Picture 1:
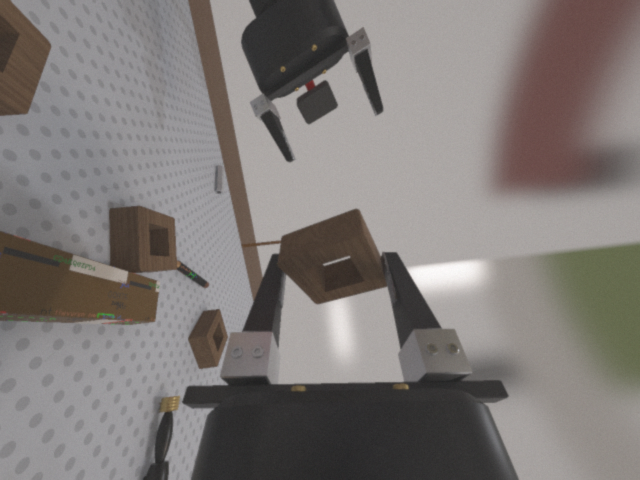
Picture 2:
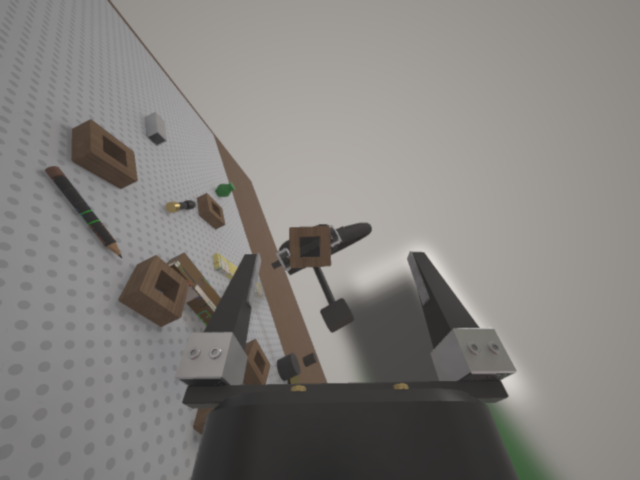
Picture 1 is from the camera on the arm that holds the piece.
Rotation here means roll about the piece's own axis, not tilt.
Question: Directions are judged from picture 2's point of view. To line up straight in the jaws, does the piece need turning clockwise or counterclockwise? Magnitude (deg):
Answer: counterclockwise, 25°
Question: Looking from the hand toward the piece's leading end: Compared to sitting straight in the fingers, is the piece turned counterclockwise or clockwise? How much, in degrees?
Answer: counterclockwise, 25°
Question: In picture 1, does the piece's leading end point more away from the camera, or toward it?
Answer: away
